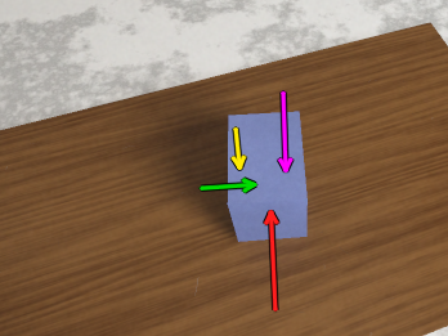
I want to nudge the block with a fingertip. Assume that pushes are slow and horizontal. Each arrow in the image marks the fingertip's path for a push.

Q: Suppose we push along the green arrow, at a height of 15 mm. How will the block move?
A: It slides along with almost no turn.
